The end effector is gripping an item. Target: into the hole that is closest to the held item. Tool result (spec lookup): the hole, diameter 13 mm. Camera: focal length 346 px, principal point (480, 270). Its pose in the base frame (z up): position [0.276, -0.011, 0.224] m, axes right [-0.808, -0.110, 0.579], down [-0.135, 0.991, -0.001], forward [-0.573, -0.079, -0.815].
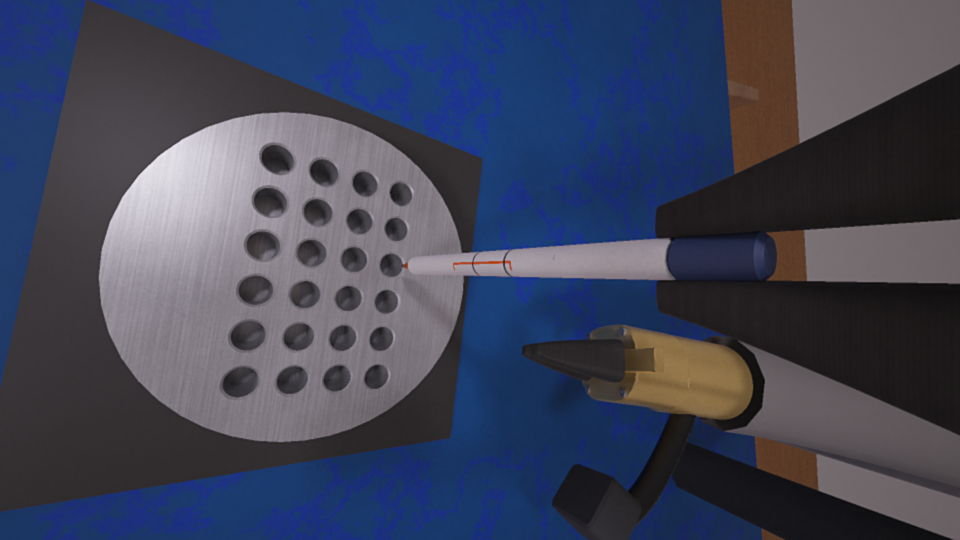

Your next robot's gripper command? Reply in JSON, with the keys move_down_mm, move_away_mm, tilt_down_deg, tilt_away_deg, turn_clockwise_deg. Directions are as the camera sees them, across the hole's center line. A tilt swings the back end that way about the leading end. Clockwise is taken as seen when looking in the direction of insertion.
{"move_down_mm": -0.5, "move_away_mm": 1.4, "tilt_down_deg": 0, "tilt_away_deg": 0, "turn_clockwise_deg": 0}
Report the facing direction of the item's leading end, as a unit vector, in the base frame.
[0.00, 0.00, -1.00]
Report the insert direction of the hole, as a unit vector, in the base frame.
[0.00, 0.00, -1.00]
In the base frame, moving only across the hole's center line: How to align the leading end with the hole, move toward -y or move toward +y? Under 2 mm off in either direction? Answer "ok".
ok
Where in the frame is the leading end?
(402, 265)
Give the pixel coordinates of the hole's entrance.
(392, 265)
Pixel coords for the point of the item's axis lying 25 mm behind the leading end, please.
(424, 265)
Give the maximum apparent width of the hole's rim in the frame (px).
24
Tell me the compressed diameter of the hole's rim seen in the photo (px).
23
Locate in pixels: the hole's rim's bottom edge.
(392, 277)
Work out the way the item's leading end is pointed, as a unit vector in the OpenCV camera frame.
[-0.58, 0.00, 0.82]
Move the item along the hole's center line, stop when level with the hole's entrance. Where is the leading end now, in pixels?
(389, 266)
